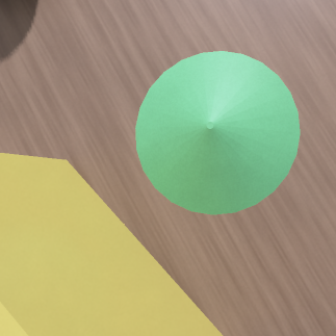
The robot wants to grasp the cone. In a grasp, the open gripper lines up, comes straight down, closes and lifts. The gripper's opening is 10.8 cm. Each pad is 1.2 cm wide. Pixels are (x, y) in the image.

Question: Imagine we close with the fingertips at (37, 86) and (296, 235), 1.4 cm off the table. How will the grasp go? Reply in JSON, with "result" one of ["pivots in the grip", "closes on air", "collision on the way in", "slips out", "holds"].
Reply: {"result": "closes on air"}
